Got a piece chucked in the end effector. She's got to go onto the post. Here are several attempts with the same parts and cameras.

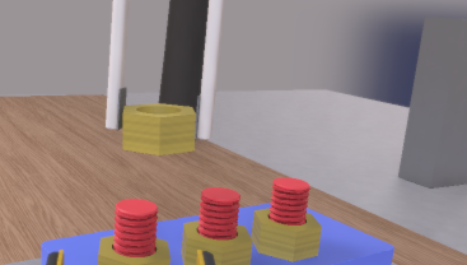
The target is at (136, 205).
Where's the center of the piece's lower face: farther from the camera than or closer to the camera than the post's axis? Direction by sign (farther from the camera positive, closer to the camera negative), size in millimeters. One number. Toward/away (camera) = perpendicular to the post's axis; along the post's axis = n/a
13.2

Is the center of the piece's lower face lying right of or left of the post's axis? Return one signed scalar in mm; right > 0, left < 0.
7.9

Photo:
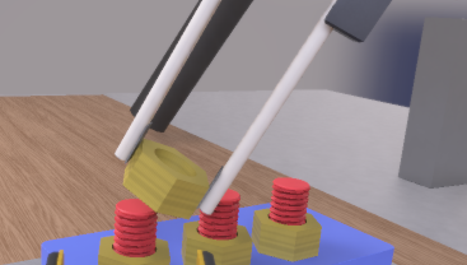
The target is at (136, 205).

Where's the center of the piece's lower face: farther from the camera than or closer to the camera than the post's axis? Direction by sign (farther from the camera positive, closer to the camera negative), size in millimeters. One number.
-6.0

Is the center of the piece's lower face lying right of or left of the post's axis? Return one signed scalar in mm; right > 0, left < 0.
8.1

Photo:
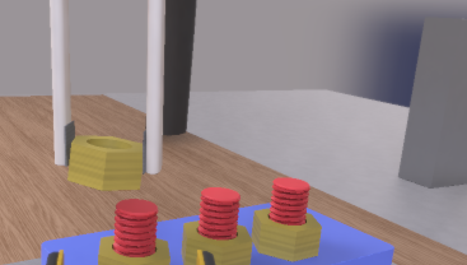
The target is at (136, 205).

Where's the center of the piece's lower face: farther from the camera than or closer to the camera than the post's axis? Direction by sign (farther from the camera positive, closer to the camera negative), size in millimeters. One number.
5.1

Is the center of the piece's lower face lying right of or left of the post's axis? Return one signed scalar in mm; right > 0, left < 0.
-15.0

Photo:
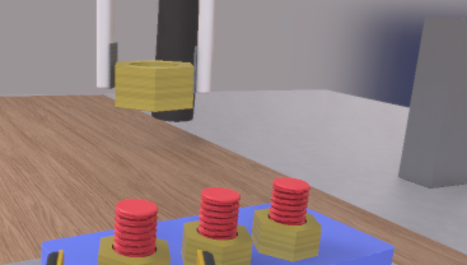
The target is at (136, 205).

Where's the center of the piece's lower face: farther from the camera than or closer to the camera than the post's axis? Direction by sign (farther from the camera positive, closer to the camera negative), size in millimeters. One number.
-2.1

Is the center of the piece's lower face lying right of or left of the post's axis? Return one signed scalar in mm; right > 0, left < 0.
4.4

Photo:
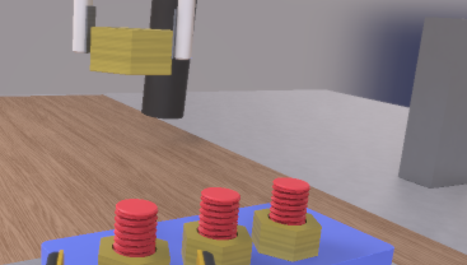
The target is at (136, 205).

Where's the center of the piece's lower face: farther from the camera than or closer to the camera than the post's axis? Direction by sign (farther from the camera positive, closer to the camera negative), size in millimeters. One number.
-8.3

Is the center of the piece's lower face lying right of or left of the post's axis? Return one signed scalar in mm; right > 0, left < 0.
-6.0

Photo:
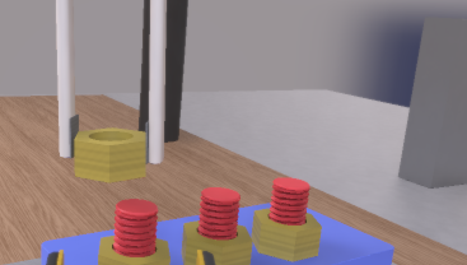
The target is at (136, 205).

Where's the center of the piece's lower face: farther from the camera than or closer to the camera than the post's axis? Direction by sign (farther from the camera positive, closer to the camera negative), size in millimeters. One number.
12.6

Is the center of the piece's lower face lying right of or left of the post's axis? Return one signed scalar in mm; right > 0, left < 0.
-12.7

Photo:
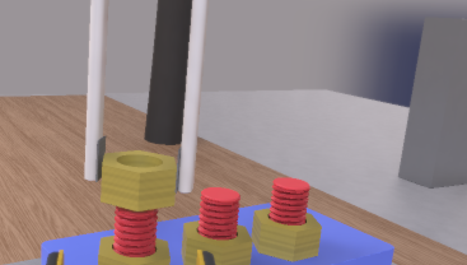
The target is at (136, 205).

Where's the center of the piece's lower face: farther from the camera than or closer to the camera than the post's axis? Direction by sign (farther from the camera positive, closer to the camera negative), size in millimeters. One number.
0.0

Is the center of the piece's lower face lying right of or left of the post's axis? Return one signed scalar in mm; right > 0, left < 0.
0.0

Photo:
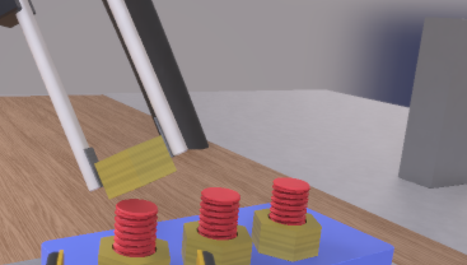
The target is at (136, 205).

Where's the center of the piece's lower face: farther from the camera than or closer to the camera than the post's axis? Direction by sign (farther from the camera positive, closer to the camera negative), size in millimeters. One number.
2.4

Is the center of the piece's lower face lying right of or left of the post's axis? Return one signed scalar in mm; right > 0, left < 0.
2.5
